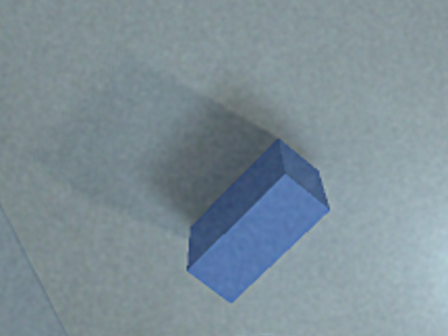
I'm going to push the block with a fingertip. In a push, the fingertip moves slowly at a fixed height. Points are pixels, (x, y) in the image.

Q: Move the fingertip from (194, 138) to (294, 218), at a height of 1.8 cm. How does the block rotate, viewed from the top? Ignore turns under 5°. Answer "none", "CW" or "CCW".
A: CW
